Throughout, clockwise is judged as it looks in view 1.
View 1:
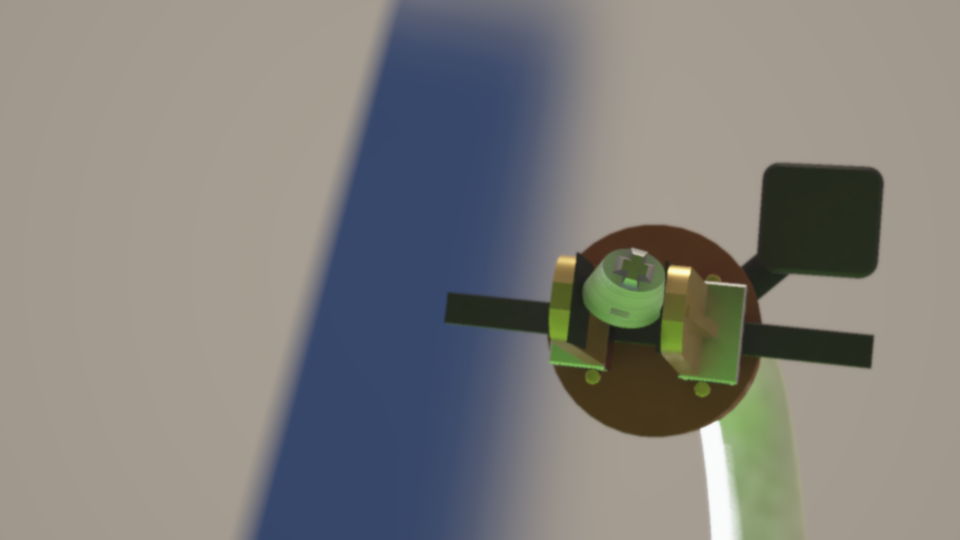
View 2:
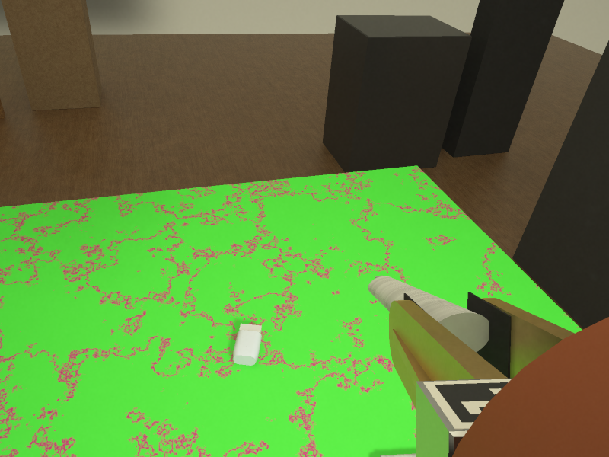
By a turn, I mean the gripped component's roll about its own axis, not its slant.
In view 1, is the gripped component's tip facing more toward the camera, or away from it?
toward
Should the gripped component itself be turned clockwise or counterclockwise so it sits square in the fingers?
counterclockwise
